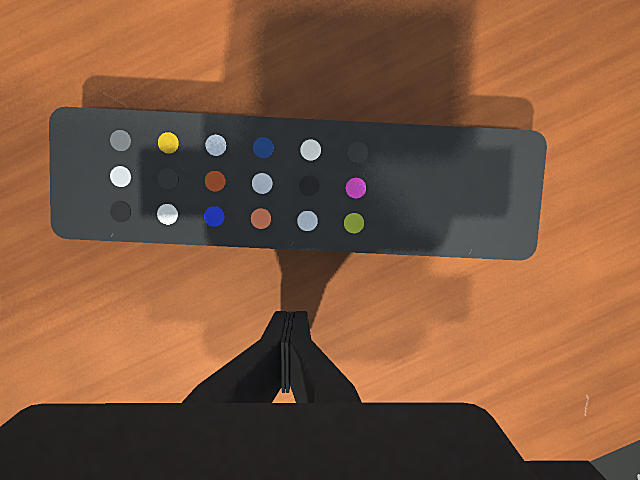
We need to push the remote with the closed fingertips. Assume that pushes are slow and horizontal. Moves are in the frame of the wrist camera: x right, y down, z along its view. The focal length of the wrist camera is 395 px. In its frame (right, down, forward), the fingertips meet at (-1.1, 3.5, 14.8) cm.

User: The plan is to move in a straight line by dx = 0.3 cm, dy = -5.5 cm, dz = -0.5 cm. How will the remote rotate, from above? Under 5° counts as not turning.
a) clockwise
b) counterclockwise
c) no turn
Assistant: c

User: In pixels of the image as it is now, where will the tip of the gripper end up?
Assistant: (298, 184)

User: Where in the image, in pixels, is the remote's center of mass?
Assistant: (298, 186)

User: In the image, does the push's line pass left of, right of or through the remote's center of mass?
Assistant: Through it
